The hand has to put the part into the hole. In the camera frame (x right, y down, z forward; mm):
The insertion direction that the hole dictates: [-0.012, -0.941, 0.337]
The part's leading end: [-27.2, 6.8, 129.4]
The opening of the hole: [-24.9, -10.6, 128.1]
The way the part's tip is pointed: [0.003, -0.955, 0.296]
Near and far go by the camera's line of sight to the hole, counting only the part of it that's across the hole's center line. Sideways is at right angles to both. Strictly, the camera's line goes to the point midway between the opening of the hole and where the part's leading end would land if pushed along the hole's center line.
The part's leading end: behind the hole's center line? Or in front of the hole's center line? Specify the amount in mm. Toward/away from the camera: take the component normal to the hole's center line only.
Behind, 7.4 mm
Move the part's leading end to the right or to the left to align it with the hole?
Right
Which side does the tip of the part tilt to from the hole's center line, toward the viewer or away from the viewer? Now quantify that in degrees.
Toward, 3°
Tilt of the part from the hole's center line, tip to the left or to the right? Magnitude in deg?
0°
